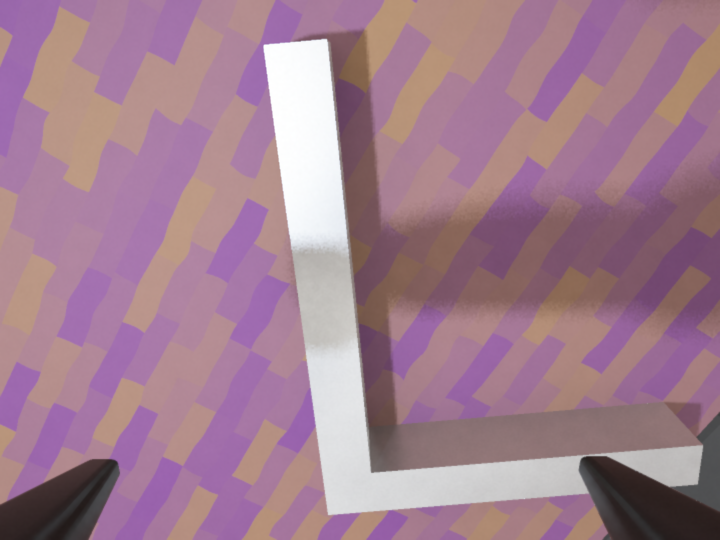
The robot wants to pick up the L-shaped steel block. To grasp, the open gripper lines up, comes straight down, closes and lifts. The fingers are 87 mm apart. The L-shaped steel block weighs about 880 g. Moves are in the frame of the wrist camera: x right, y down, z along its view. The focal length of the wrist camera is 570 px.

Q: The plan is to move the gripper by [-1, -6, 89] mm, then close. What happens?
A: It's held firmly, and lifts cleanly.

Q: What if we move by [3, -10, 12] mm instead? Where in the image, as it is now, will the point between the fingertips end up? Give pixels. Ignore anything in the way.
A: [366, 401]

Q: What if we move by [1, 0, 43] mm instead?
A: [357, 410]

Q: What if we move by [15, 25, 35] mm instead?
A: [412, 517]

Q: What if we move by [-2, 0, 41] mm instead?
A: [345, 412]
